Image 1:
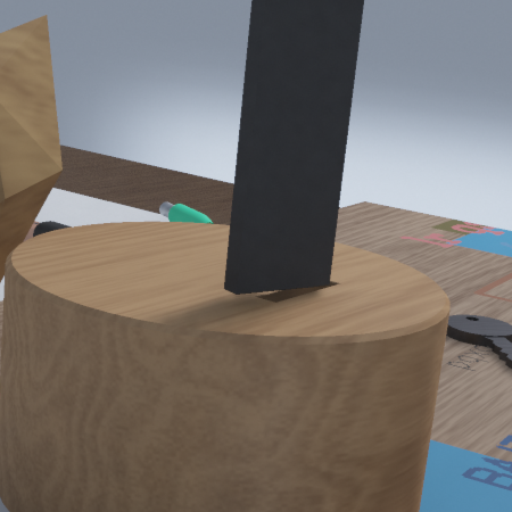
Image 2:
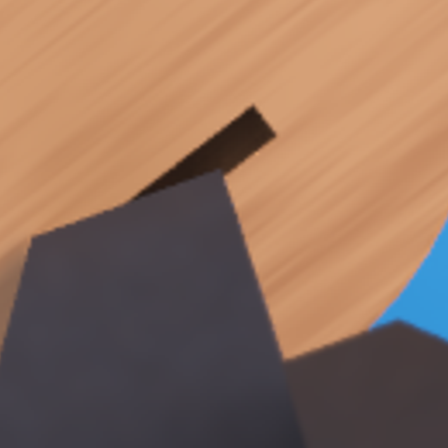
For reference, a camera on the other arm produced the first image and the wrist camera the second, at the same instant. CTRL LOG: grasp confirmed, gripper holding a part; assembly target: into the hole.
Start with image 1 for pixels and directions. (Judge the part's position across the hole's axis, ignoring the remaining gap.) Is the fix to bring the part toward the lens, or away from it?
Away from the lens, 5.3 mm.

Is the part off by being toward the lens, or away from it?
Toward the lens, 5.3 mm.

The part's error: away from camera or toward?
Toward the camera.

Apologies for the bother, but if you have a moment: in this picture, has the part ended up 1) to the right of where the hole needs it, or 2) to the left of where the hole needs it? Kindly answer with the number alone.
2

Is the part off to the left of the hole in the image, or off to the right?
It's off to the left.

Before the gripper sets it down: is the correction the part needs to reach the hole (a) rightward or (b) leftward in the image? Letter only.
a
